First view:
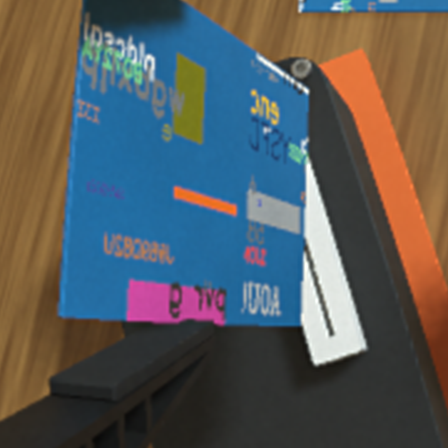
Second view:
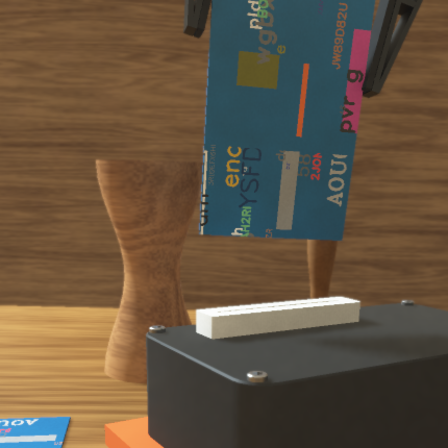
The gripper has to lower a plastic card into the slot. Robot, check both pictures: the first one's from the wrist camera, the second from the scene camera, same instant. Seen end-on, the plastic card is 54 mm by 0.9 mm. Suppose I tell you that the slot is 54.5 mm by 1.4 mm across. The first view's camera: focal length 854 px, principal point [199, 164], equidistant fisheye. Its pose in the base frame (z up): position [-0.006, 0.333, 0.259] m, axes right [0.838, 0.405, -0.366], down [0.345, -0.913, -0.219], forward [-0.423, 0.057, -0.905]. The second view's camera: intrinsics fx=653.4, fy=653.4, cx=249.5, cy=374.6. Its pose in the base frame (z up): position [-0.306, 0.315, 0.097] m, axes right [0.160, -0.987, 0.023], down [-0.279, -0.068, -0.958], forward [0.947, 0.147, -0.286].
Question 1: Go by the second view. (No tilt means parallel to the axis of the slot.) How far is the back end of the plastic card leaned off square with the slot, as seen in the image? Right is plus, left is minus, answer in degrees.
4°
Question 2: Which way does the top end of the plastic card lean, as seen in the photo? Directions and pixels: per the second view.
Right
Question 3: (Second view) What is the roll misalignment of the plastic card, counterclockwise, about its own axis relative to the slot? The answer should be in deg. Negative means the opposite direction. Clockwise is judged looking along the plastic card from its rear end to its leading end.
-20
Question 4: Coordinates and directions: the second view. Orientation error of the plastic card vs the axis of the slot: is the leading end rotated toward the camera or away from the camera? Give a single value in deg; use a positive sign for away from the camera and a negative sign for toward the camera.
6
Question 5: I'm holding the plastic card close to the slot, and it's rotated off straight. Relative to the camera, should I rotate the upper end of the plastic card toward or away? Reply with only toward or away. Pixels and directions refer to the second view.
away
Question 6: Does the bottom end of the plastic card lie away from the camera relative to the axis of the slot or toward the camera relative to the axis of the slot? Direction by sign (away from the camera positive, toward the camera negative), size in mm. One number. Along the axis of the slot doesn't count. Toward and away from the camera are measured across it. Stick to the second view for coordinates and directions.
6
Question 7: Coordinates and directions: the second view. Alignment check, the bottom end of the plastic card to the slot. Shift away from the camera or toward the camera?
toward
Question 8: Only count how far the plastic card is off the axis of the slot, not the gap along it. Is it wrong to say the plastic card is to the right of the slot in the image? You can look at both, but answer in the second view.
Yes
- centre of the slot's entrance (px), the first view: [301, 233]
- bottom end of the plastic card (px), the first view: [304, 205]
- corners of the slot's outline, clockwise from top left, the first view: [269, 139], [274, 138], [333, 332], [327, 333]
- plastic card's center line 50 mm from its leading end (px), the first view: [198, 165]
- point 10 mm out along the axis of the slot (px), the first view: [290, 227]
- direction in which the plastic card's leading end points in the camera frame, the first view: [0.47, 0.18, 0.86]
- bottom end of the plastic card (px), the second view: [272, 237]
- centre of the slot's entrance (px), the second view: [282, 305]
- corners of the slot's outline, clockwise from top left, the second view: [219, 311], [336, 300], [339, 300], [221, 312]
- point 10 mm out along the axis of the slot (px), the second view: [283, 278]
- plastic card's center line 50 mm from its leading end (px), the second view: [286, 89]
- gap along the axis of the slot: 24 mm
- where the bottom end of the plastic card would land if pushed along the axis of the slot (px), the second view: [270, 302]
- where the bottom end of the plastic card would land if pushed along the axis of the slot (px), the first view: [328, 222]
